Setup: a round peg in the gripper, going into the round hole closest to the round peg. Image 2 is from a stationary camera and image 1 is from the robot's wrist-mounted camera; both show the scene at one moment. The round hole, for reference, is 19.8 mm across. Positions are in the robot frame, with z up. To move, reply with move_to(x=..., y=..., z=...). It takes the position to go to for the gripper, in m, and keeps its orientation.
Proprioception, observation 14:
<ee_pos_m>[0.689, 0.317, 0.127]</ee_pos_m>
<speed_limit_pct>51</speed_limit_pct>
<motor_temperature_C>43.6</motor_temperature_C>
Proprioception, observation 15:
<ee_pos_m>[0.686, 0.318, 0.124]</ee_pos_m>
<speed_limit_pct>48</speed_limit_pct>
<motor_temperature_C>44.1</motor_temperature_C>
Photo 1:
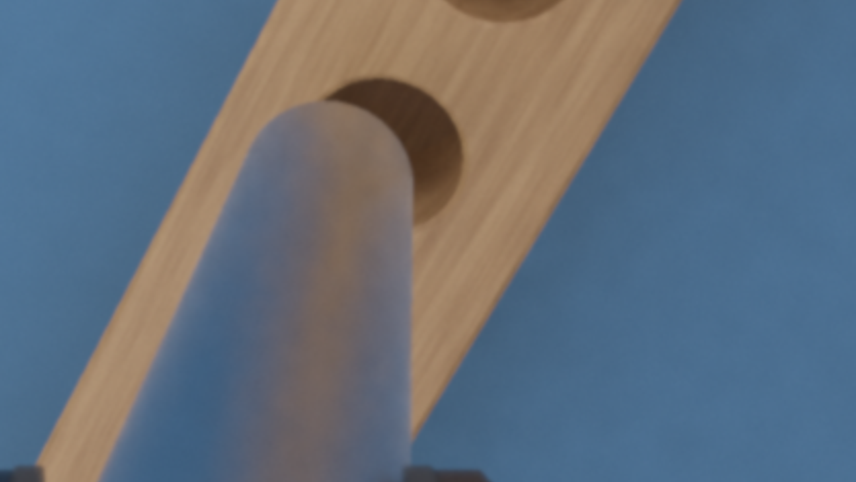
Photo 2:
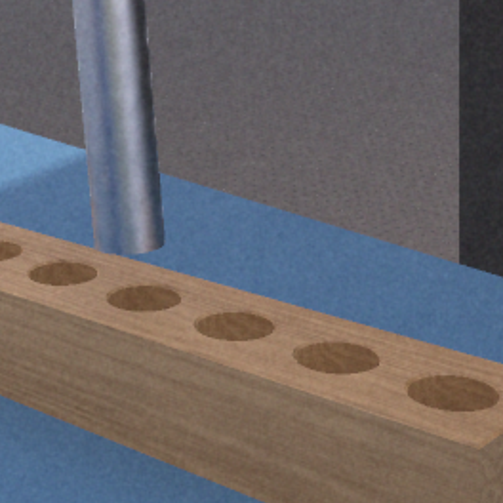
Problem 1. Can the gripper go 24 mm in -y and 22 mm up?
move_to(x=0.686, y=0.294, z=0.146)
